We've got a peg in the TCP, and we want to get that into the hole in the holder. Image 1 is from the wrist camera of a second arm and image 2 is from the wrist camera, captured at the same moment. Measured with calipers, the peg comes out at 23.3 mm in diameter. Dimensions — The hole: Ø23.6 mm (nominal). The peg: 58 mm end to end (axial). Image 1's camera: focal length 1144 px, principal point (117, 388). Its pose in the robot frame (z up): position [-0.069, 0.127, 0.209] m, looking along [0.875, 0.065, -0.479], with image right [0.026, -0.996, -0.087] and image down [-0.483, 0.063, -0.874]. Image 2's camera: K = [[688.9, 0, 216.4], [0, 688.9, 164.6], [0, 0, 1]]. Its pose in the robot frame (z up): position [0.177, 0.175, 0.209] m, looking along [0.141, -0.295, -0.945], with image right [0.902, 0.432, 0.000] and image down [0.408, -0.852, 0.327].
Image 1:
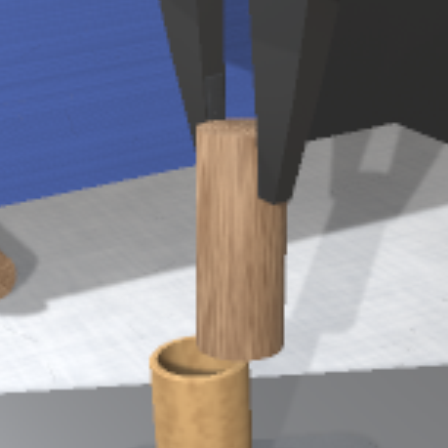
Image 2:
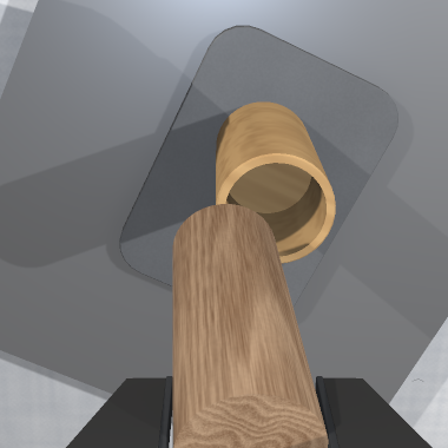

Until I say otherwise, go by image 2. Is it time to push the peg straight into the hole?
No. Tilt the peg's rear end 2.7° left and 5.3° to the near side, pivoting on its tip. Shift the peg 12.7 mm right and 5.2 mm to the near side. Then slide it straight in.
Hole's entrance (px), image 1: (199, 356)
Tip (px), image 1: (240, 345)
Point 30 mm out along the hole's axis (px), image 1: (193, 257)
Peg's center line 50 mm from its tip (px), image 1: (242, 160)
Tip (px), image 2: (224, 249)
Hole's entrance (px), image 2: (275, 211)
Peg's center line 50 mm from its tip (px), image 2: (245, 413)
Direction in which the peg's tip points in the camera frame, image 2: [-0.06, -0.41, 0.91]
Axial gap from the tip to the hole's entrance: 6.9 mm
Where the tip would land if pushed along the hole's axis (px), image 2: (223, 236)
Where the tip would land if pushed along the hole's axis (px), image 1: (240, 367)
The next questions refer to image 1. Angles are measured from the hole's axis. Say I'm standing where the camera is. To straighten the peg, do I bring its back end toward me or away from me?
Toward
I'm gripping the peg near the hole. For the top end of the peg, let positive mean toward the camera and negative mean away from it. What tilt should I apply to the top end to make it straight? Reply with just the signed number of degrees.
5.3
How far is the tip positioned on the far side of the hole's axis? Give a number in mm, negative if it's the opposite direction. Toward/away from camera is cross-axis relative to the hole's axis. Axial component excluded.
-7.6
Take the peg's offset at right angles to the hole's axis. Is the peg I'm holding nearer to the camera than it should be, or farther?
It's nearer than it should be.
